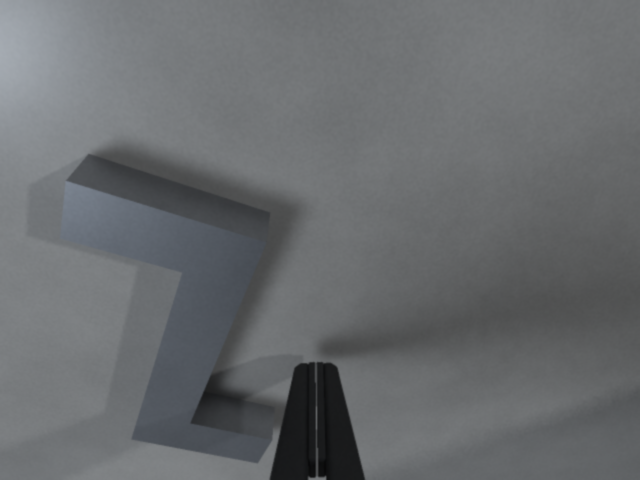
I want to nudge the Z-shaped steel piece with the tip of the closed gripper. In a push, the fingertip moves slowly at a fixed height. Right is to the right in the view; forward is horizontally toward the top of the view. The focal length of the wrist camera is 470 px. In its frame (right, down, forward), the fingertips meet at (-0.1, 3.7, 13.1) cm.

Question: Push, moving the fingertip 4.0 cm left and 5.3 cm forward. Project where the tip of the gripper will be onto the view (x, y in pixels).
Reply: (124, 215)

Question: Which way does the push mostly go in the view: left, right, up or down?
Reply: left

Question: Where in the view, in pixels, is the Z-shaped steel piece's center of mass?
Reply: (191, 341)

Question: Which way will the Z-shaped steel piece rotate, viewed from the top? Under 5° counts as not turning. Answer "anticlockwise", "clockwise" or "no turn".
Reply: anticlockwise
